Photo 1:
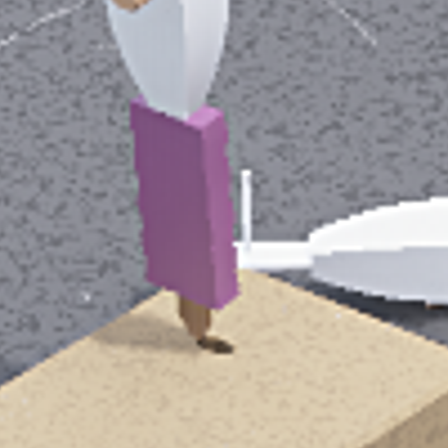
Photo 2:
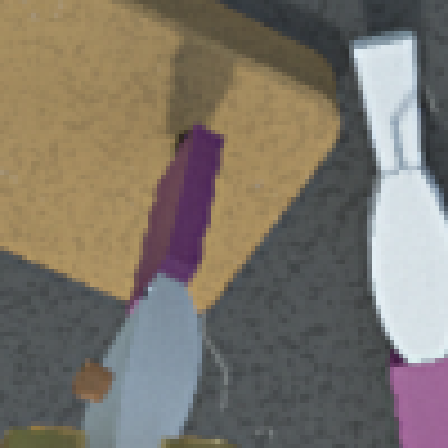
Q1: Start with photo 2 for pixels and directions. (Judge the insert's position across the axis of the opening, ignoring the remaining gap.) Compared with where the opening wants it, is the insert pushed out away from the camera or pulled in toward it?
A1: Pulled in

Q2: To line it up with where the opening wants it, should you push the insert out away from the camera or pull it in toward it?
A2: Push out

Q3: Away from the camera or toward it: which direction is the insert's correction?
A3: Away from the camera.

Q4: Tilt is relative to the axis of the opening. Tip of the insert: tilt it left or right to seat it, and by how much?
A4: Left by 7°

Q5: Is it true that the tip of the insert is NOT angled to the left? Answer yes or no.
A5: yes

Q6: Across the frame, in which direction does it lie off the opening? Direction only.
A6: right

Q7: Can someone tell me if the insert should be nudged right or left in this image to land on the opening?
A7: It should be nudged left.

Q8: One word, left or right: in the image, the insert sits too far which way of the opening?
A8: right
